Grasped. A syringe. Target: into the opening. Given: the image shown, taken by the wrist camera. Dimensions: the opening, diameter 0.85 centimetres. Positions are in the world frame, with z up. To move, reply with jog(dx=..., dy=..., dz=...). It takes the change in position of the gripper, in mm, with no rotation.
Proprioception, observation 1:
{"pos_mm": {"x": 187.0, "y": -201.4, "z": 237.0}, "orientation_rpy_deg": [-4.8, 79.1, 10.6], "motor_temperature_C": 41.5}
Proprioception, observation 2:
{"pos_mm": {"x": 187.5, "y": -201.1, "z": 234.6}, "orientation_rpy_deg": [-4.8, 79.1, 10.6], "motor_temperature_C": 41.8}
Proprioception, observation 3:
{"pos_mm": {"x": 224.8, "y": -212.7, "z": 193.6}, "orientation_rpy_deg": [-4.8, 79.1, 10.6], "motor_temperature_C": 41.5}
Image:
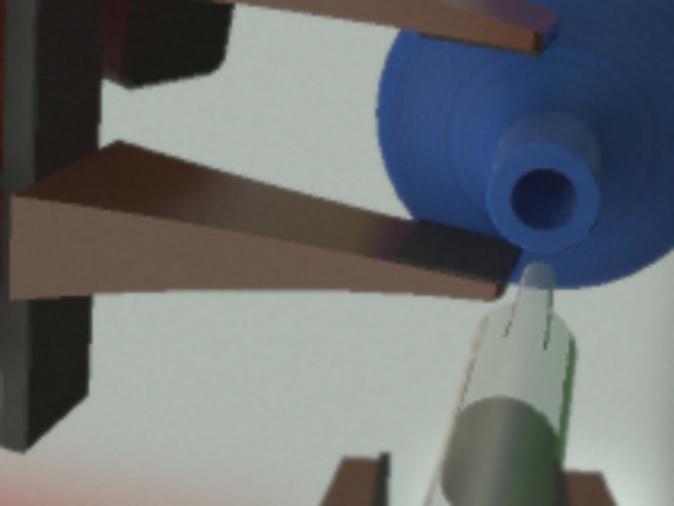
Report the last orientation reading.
[-4.8, 79.1, 10.6]
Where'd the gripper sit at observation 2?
{"x": 187.5, "y": -201.1, "z": 234.6}
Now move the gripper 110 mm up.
jog(dx=0.0, dy=0.0, dz=110.0)
